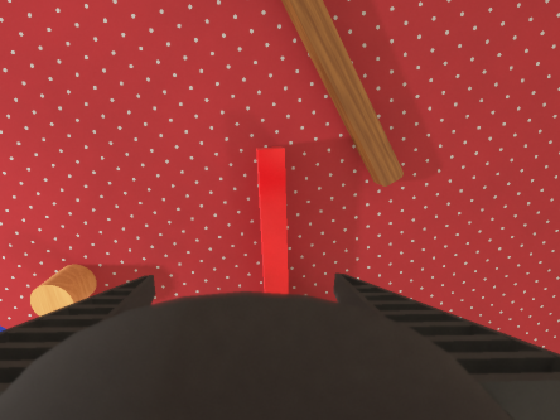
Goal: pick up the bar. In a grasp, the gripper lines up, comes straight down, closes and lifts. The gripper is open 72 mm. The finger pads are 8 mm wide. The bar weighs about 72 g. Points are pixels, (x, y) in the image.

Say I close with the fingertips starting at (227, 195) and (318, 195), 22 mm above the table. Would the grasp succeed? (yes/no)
yes
